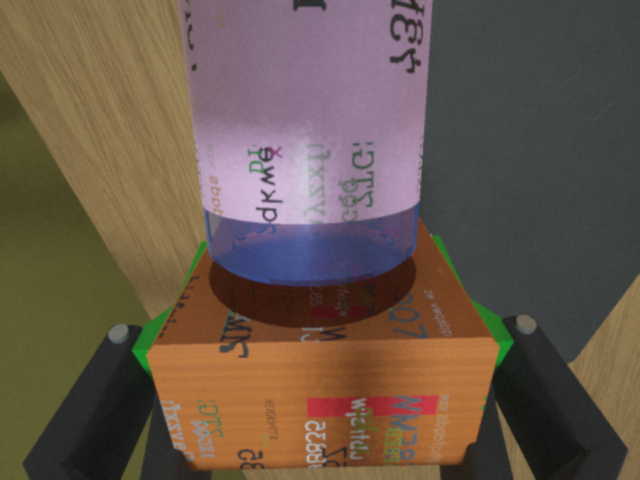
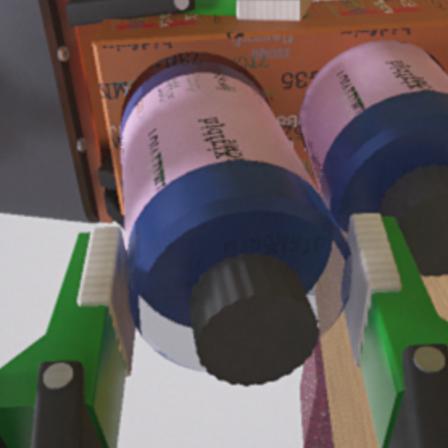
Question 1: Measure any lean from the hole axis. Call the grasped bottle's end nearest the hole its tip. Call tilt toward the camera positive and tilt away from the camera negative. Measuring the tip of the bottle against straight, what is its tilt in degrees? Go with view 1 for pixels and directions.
+8.0°
